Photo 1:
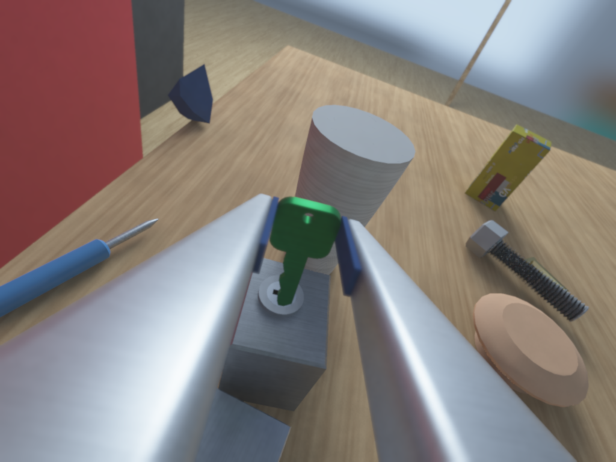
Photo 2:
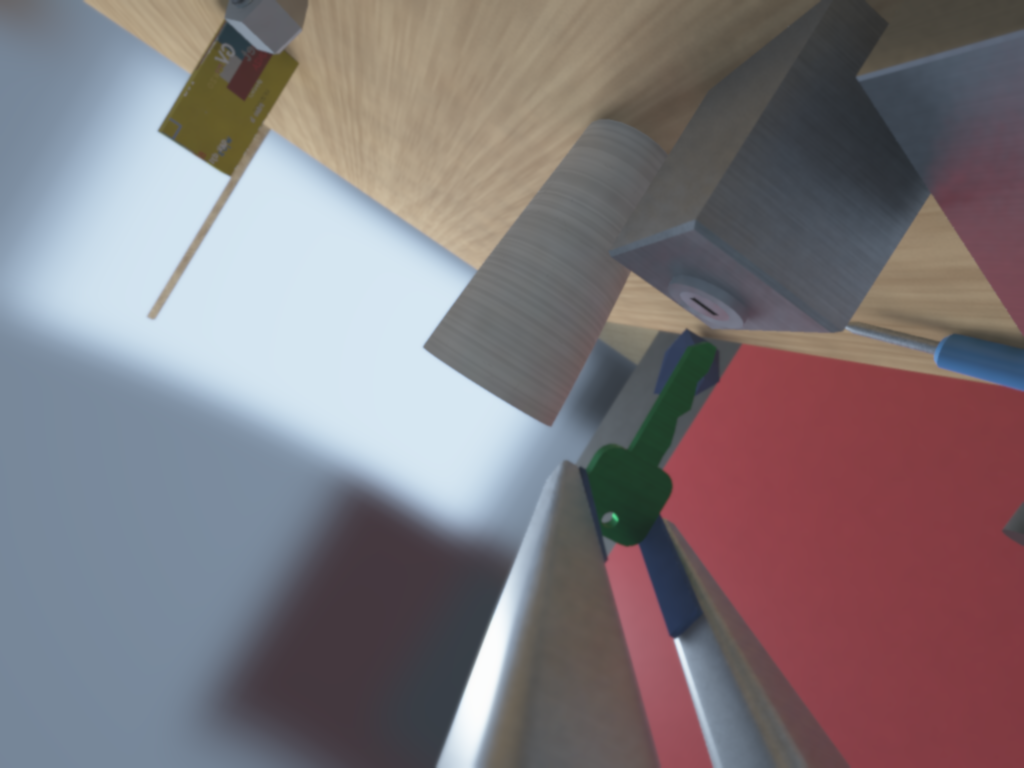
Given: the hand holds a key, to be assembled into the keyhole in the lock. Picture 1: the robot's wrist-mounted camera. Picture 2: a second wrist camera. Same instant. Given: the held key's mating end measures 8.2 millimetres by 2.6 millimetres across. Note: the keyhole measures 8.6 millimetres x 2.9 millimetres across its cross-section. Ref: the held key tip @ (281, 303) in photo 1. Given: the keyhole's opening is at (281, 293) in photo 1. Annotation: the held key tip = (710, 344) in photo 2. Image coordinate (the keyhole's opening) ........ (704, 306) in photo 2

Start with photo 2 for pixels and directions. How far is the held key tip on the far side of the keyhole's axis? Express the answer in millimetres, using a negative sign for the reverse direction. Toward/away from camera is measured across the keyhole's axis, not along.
-11

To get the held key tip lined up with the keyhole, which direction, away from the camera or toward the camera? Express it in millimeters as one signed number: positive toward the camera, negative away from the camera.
-11

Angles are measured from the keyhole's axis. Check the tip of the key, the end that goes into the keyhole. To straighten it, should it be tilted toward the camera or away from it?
Away from it

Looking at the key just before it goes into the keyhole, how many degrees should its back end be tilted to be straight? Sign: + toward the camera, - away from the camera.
+2°

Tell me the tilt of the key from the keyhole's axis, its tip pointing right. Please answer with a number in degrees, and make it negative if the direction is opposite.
-2

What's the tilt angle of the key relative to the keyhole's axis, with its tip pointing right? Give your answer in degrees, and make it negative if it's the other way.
-2
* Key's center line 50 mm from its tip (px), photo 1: (309, 212)
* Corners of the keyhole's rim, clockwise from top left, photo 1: (273, 289), (290, 293), (290, 298), (272, 294)
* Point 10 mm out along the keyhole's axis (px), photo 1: (286, 281)
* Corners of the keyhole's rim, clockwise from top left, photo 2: (689, 297), (694, 297), (719, 315), (713, 315)
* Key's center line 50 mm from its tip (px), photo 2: (605, 520)
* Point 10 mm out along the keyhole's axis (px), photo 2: (684, 338)
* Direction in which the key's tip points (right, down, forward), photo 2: [0.50, -0.87, -0.05]
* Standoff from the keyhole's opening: 11 mm
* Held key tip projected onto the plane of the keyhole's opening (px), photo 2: (733, 307)
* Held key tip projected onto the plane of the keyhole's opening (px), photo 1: (275, 316)
